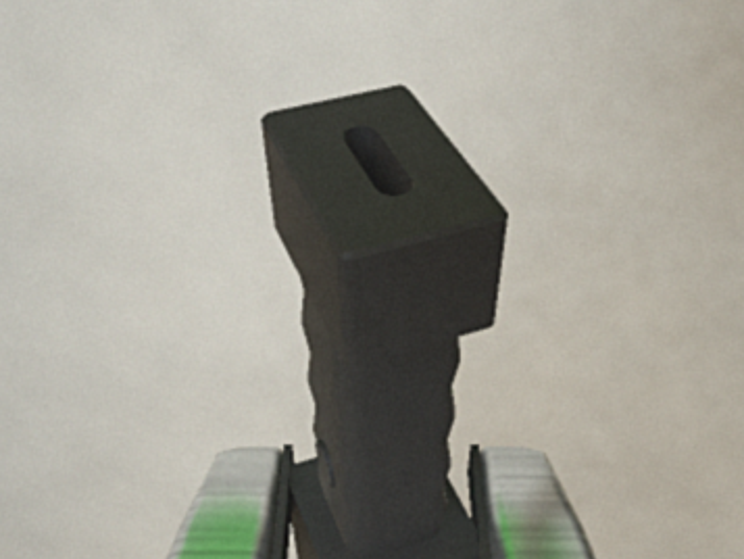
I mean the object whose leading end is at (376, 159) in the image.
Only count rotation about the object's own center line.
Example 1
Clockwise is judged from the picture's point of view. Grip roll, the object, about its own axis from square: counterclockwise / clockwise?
counterclockwise
